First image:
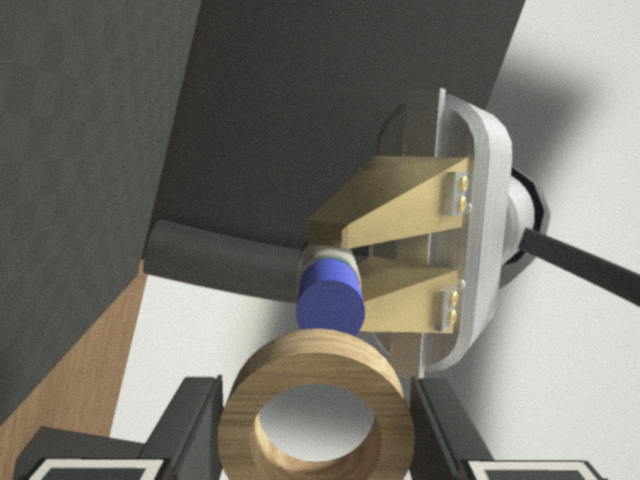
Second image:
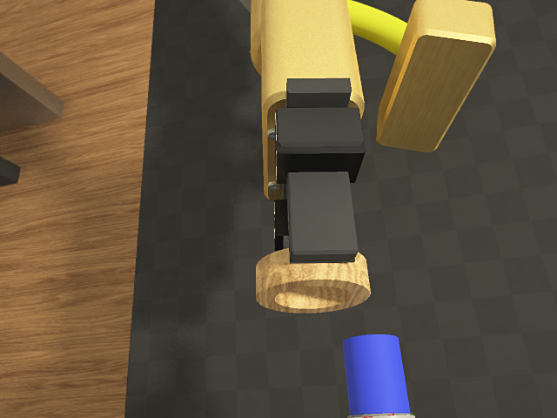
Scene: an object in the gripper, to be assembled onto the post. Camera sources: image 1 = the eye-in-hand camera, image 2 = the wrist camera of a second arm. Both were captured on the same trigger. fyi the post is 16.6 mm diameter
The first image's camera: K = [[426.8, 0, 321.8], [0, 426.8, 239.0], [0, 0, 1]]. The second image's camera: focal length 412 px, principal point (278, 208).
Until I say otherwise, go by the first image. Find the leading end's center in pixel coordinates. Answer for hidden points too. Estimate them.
(316, 410)

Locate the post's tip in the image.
(330, 313)

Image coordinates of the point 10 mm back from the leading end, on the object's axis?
(316, 441)

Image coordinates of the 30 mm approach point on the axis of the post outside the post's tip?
(335, 379)

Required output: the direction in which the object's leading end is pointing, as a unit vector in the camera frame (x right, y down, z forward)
[-0.01, -0.20, 0.98]

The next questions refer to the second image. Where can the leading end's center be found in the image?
(312, 298)

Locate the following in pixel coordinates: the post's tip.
(370, 340)

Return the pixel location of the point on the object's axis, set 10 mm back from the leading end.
(310, 269)

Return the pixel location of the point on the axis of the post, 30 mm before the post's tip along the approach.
(358, 249)

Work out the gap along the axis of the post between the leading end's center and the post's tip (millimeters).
14.3

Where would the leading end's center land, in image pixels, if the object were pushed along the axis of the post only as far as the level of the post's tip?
(315, 343)

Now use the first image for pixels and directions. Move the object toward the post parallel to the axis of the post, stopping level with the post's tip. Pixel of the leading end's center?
(317, 375)

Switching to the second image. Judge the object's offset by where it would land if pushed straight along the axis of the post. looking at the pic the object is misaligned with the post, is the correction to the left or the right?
to the right

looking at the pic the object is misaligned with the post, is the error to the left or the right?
to the left
